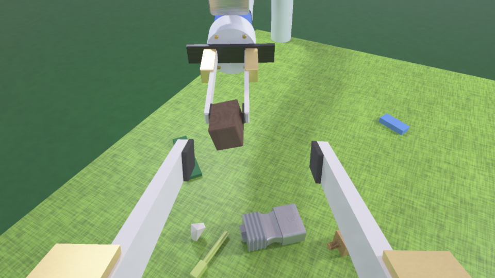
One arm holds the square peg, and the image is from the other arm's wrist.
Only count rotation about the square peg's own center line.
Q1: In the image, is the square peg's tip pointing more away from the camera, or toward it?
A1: Toward

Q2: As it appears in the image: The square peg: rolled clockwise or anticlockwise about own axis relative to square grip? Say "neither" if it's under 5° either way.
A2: Anticlockwise

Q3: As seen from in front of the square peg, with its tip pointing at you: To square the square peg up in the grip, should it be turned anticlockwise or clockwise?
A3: Clockwise
